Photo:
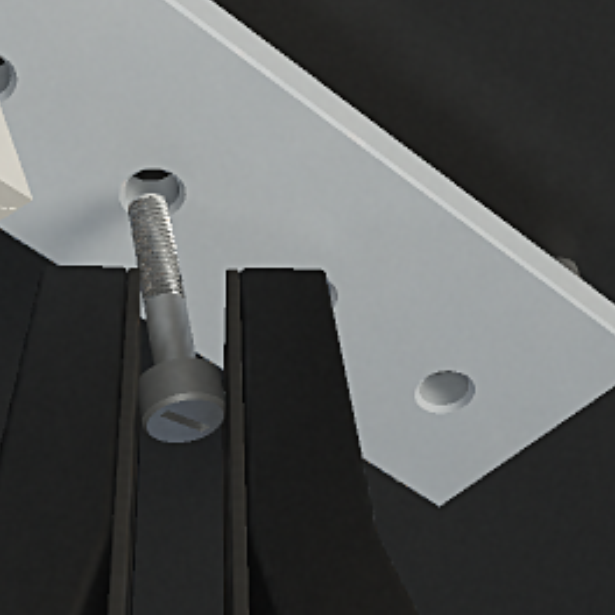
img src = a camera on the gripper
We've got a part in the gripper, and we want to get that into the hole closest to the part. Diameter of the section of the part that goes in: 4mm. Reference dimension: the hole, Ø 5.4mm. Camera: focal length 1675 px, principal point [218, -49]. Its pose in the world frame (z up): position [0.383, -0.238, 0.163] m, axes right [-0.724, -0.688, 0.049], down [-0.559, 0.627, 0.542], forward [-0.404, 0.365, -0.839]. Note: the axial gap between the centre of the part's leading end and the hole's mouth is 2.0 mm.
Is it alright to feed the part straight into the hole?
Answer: Not yet. Swing the part's tail end 7° to the left and 10° nearer to the camera, pivoting on its tip. Then push it straight in.
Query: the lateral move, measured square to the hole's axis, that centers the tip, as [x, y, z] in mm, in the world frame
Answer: [-0.6, -0.1, 0.0]
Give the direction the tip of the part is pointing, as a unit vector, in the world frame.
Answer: [0.21, -0.05, -0.98]
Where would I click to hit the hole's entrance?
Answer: [152, 194]
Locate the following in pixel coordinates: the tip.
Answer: [147, 205]
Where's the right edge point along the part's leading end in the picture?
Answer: [167, 202]
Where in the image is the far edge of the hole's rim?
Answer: [152, 215]
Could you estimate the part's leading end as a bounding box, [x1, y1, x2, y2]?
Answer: [127, 192, 167, 218]
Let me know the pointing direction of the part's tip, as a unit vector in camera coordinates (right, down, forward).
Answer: [-0.17, -0.68, 0.72]
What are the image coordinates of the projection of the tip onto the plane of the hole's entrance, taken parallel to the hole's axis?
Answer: [147, 192]
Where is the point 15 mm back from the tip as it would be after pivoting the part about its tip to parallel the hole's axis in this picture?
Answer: [149, 317]
